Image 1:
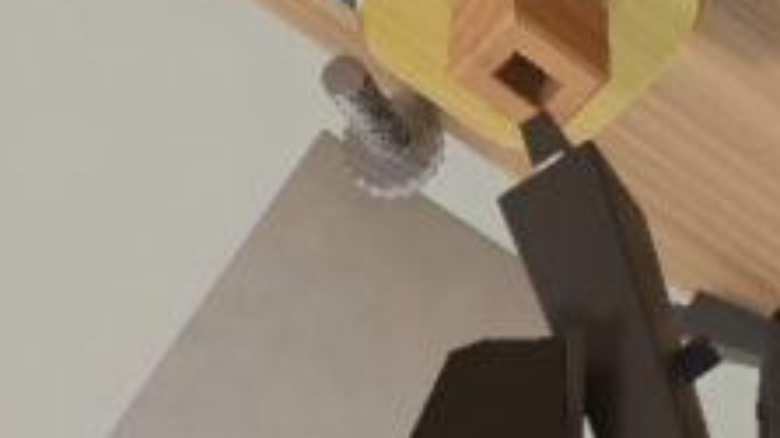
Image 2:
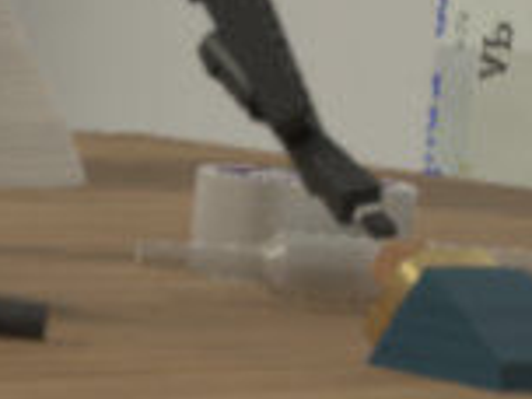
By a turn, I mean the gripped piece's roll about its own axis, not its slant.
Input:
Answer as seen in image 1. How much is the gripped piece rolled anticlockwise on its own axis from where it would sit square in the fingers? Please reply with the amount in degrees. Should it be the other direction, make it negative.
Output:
32
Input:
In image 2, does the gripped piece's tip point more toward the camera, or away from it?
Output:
toward
